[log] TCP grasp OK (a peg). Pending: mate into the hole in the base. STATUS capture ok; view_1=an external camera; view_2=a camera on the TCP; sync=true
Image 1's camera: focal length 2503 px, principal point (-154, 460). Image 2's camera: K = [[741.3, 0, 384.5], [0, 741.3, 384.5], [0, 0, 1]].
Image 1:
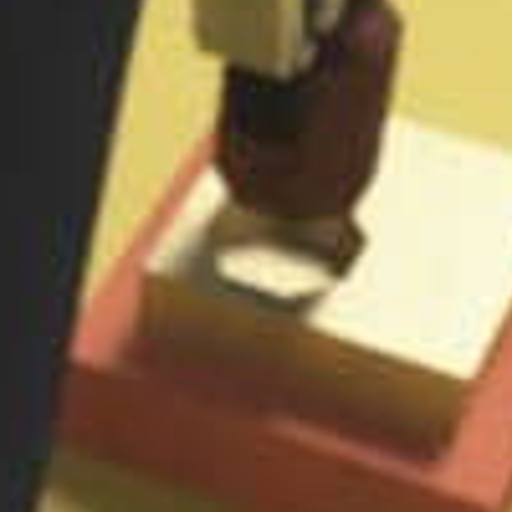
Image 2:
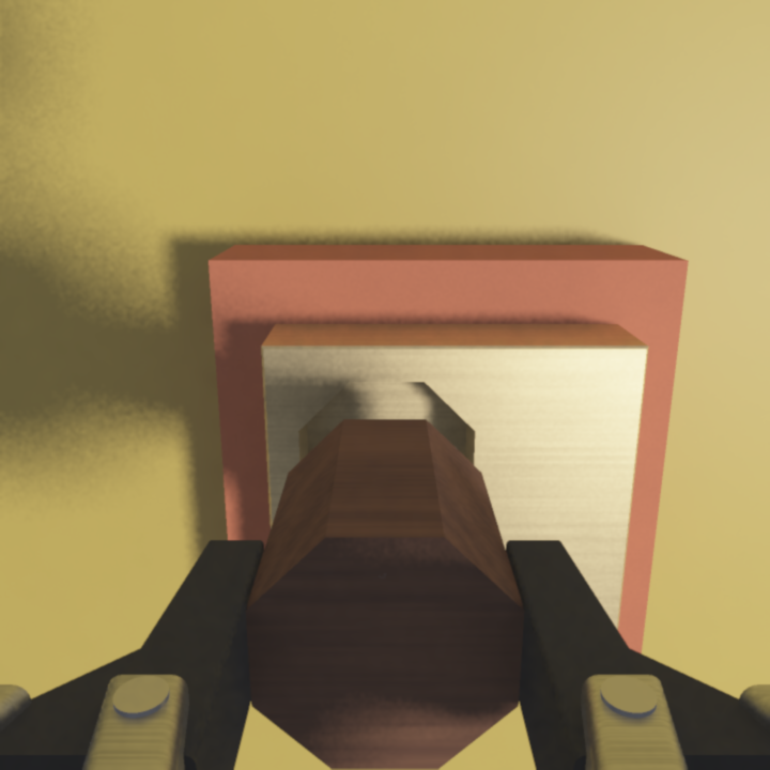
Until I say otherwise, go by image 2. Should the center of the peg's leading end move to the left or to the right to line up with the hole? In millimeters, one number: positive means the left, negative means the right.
-0.3

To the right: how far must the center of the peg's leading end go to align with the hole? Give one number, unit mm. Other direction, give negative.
0.3
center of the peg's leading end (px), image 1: (294, 170)
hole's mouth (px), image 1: (285, 236)
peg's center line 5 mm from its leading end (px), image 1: (297, 151)
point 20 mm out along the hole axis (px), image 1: (296, 161)
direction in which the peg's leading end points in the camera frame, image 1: [0.02, 0.68, 0.73]
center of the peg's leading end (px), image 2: (385, 509)
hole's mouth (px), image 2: (386, 465)
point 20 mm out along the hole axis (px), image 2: (387, 515)
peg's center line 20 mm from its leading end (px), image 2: (385, 575)
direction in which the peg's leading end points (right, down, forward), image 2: [0.00, -0.29, 0.96]
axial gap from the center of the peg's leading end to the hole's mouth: 17.9 mm
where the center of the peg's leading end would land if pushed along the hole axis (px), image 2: (385, 465)
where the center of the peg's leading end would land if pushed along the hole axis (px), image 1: (285, 237)
